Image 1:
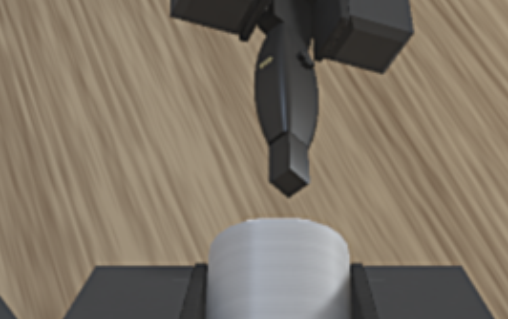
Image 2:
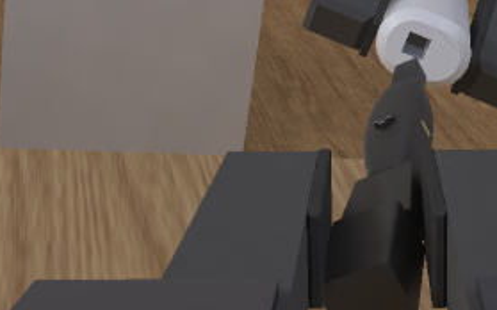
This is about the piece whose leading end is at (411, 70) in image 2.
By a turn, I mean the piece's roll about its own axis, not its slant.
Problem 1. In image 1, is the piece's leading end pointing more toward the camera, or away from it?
toward

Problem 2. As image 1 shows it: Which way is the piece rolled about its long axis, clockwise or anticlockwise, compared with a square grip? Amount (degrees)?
26 degrees clockwise

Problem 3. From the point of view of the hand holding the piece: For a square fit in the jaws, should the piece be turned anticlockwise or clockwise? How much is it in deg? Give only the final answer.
26 degrees clockwise

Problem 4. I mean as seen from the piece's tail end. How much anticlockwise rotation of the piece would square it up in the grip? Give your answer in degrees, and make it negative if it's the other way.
-26
